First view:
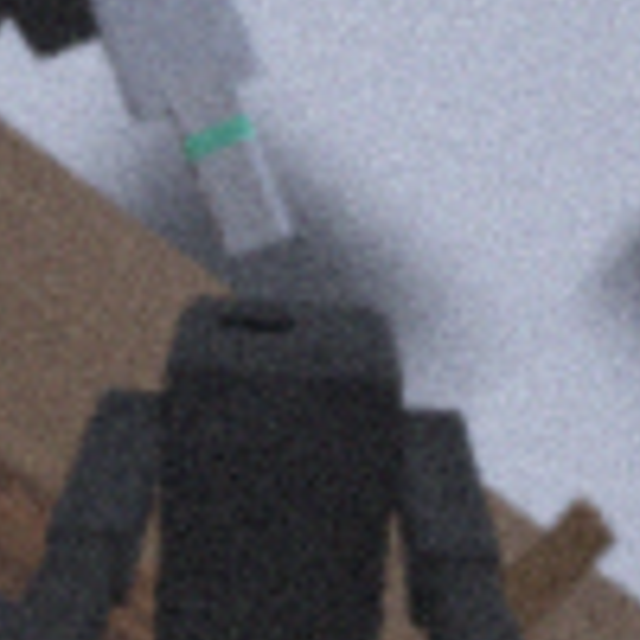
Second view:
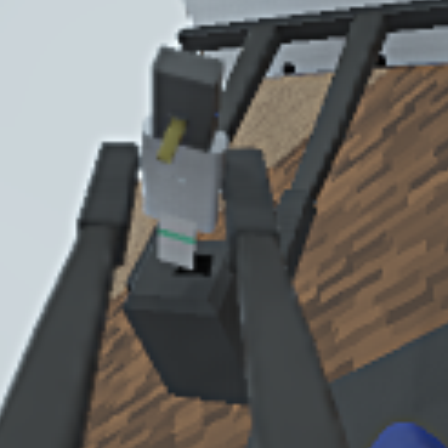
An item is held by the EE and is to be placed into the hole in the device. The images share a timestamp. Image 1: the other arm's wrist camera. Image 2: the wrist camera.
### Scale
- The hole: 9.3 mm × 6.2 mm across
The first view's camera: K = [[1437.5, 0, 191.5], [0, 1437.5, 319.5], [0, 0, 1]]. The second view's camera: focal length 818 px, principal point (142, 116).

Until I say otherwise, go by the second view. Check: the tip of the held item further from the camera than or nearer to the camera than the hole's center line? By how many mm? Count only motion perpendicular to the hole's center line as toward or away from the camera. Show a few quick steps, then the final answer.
The second view: tip at (178, 254), hole at (195, 263)
The first view: tip at (259, 246), hole at (255, 322)
Let g be the gap along the axis, d the offset away from the second view's camera, and s the offset to the right in the second view
s ≈ -2.5 mm
In the second view it looks 3.4 mm out along the axis: 0.75 g + 0.67 d + 0.01 s = 3.4
In the first view it looks 8.5 mm out along the axis: 0.96 g - 0.22 d - 0.17 s = 8.5
Solving: g = 7.6 mm, d = -3.4 mm
Answer: nearer, 3.4 mm
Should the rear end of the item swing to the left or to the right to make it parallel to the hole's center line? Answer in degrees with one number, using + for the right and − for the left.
-13
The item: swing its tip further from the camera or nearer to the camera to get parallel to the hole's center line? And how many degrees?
nearer, 24°
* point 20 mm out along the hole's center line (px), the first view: (265, 142)
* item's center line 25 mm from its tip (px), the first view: (175, 36)
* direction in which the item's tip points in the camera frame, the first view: [0.37, 0.93, 0.06]
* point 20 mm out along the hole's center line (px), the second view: (166, 201)
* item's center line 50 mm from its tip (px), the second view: (184, 120)
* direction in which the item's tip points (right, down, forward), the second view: [0.01, 0.61, 0.79]
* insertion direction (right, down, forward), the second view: [0.36, 0.78, 0.51]
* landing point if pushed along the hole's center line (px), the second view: (189, 277)
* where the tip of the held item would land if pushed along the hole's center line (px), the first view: (255, 312)
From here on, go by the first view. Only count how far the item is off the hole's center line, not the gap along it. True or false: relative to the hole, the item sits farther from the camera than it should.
True
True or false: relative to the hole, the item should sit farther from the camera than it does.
False
